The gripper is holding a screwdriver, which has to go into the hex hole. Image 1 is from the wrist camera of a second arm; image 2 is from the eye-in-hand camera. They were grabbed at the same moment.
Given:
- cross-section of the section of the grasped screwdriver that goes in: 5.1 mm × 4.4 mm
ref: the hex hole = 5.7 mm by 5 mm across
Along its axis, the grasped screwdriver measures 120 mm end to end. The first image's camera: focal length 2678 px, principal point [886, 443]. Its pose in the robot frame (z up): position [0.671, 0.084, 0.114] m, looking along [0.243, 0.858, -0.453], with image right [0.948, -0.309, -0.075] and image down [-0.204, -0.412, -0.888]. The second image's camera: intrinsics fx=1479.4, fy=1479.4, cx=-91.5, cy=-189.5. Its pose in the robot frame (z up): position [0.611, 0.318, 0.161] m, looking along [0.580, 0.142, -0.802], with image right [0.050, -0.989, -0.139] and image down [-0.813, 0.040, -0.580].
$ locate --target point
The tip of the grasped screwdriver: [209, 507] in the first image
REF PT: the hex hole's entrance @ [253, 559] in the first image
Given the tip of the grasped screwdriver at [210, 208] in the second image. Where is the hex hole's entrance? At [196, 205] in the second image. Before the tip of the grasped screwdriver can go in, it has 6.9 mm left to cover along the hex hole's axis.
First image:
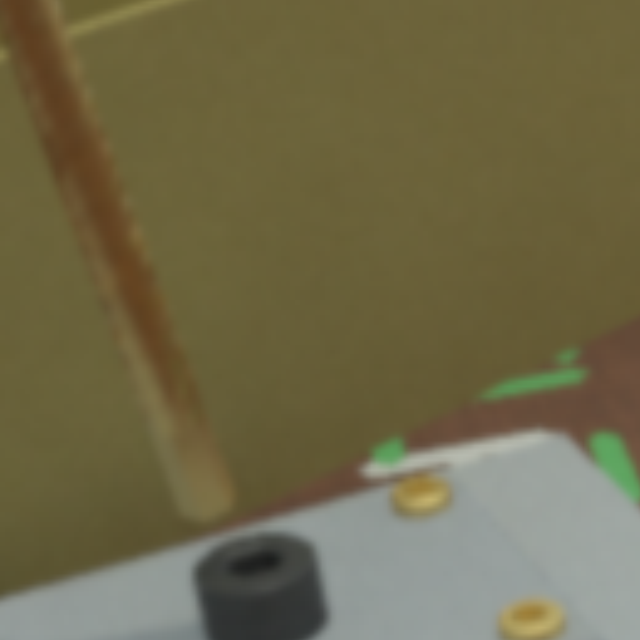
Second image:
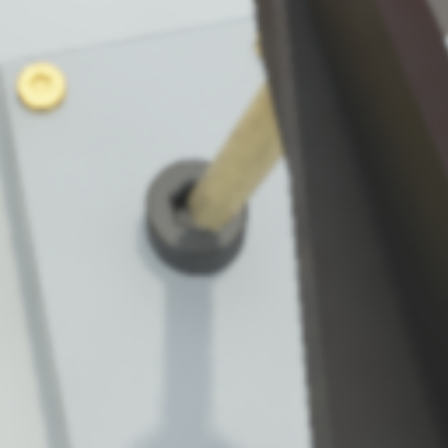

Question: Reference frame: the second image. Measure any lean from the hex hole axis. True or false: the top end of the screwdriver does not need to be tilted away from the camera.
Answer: False
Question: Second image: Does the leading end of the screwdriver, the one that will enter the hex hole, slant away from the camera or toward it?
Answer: away
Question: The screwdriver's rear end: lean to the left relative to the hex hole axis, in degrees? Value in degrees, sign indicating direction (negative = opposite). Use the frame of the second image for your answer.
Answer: -9
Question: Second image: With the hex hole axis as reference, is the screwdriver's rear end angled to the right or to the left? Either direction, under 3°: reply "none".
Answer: right
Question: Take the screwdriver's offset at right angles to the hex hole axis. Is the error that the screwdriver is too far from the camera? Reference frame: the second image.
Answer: No
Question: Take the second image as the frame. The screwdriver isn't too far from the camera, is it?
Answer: No, it isn't.
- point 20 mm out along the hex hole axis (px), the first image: [213, 365]
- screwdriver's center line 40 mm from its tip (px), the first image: [69, 128]
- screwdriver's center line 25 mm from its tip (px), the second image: [258, 141]
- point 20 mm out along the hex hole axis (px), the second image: [199, 133]
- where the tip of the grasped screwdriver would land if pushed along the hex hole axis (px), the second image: [209, 230]
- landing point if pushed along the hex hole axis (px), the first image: [223, 572]
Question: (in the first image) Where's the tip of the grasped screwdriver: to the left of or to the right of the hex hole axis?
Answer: left
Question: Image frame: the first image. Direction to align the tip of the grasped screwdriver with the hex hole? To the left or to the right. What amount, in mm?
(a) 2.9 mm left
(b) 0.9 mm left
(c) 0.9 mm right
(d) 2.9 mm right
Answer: d
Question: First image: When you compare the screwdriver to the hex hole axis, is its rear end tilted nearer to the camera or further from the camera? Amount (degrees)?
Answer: nearer, 8°
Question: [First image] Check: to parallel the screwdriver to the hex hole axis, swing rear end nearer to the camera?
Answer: no
